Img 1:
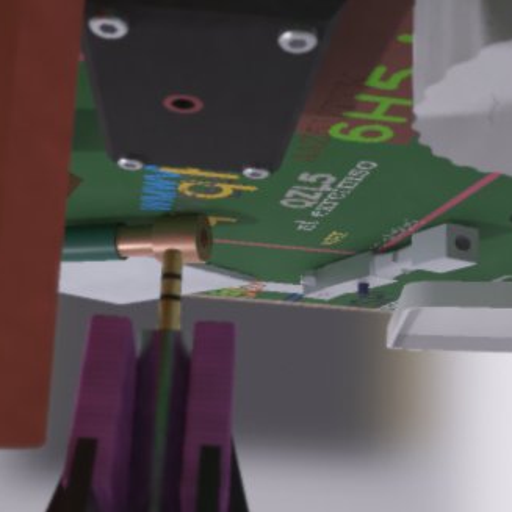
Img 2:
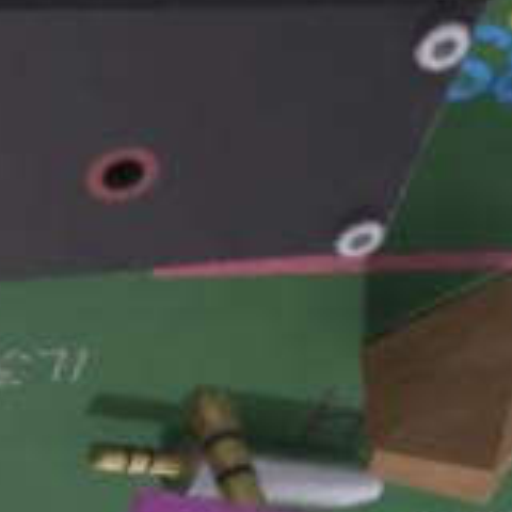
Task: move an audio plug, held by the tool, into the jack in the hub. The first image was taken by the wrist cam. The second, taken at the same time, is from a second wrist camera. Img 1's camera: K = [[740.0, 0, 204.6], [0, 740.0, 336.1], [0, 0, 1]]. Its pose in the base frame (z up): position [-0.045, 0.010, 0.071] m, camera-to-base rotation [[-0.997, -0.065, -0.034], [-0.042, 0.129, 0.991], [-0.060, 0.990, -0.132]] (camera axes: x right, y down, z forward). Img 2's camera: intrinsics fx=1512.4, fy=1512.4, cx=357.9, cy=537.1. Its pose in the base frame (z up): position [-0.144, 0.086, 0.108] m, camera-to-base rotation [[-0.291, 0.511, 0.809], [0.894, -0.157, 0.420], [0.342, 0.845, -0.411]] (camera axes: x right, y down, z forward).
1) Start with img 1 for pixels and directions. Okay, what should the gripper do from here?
It's lined up and straight, so guide it straight in.
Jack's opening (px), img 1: [183, 103]
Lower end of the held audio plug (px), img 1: [173, 250]
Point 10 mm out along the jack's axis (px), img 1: [179, 160]
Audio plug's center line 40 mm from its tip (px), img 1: [156, 495]
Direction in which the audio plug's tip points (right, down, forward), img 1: [0.06, -0.99, 0.13]
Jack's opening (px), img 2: [122, 174]
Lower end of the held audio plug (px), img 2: [207, 400]
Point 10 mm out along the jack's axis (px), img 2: [153, 258]
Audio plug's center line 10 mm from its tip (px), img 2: [243, 498]
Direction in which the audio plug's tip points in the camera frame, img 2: [-0.34, -0.85, 0.41]
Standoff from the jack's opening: 25.6 mm
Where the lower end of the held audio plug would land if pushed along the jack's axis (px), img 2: [123, 174]
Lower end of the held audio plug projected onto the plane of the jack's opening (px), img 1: [183, 104]

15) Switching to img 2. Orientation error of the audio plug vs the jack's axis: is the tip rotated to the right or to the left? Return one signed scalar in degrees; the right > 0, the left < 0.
0
